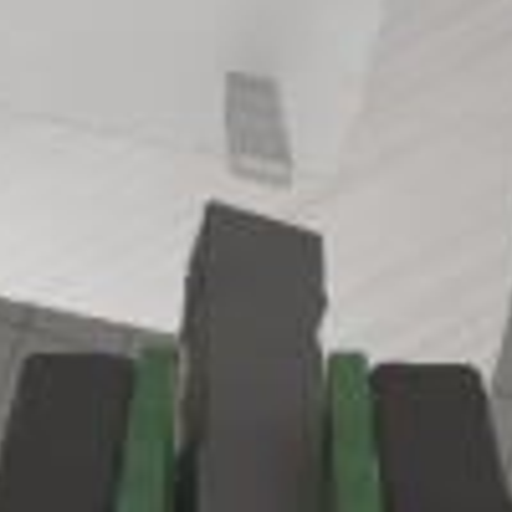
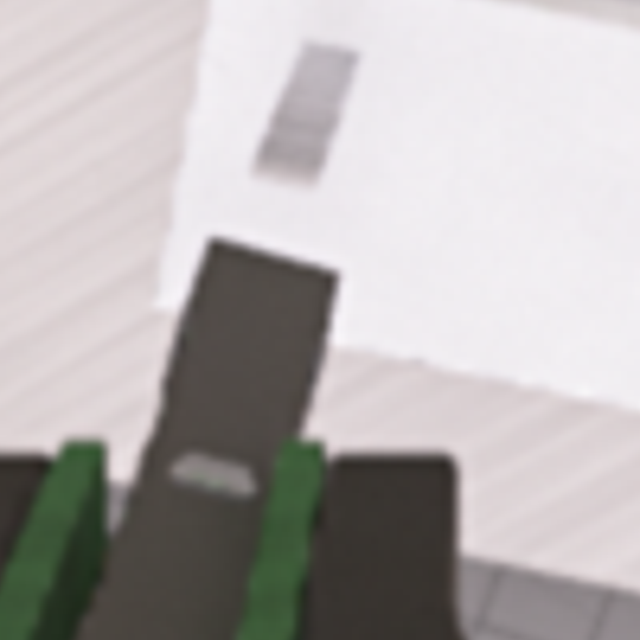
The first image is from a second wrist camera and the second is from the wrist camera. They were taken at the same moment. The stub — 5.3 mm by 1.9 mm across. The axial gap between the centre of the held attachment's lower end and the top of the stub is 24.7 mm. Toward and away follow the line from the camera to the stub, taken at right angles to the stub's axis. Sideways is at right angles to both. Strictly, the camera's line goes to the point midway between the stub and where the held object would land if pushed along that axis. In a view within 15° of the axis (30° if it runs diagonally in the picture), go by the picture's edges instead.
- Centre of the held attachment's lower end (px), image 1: [254, 250]
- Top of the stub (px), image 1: [262, 172]
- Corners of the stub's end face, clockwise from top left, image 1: [235, 154], [294, 167], [289, 189], [230, 176]
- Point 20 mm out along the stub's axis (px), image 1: [272, 238]
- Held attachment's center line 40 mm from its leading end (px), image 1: [250, 464]
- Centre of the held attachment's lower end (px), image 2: [264, 291]
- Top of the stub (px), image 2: [285, 173]
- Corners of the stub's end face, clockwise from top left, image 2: [253, 154], [321, 168], [316, 192], [248, 178]
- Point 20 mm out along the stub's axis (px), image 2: [250, 263]
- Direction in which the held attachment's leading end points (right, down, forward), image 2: [0.02, -0.18, 0.98]
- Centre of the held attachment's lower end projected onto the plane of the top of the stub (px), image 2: [305, 178]
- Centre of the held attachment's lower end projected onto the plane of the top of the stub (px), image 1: [245, 167]
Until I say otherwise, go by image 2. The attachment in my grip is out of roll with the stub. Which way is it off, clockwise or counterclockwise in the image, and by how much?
Clockwise, by 4°.
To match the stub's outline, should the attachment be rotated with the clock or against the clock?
against
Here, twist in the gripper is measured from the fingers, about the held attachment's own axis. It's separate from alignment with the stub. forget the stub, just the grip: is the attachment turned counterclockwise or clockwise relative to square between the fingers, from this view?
clockwise
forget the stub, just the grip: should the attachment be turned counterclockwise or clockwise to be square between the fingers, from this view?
counterclockwise
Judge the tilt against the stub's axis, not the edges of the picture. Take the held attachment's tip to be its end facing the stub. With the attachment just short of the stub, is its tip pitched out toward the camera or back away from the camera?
Back away from the camera
